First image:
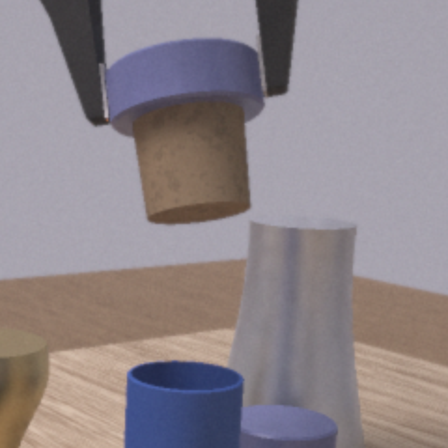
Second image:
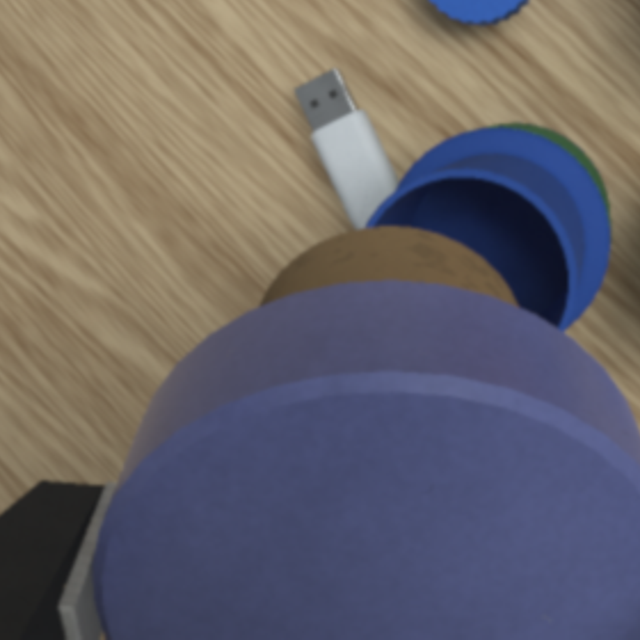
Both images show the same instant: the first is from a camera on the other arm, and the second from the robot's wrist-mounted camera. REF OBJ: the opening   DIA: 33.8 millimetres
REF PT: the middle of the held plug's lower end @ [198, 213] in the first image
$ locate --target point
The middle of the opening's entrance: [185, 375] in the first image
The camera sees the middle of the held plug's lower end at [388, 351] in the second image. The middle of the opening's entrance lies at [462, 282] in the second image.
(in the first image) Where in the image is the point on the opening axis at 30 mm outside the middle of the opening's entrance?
[190, 279]
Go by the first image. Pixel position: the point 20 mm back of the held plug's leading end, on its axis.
[191, 147]
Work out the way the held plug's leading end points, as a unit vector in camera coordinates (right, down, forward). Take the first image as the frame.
[0.11, 0.99, -0.06]
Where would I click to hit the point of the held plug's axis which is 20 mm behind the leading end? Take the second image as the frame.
[388, 450]
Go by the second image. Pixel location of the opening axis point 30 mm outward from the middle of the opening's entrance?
[430, 320]
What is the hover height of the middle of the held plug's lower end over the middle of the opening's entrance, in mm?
50.2
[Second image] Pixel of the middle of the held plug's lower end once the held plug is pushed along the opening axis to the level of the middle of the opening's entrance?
[453, 278]
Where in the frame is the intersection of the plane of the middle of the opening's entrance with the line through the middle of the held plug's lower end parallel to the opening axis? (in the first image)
[189, 376]
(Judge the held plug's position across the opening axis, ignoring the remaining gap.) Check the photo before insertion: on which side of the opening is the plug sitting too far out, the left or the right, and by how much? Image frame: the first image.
The right, 1.3 mm
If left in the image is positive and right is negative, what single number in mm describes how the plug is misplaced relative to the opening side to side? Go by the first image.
-1.3 mm
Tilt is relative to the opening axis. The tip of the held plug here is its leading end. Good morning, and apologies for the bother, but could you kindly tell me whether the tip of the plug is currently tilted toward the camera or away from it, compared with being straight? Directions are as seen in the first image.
Toward
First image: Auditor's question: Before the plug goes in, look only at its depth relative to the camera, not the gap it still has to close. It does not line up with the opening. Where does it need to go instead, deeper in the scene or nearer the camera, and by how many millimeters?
Deeper in the scene, 0.7 mm
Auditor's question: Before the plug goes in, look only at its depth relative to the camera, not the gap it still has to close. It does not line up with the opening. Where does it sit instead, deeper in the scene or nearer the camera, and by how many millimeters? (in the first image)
Nearer the camera, 0.7 mm
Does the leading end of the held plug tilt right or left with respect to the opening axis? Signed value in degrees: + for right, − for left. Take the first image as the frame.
9.7
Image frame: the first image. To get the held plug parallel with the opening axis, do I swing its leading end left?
yes
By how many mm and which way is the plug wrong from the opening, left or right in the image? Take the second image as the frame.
1.4 mm left
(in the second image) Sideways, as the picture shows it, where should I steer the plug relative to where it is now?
Further right
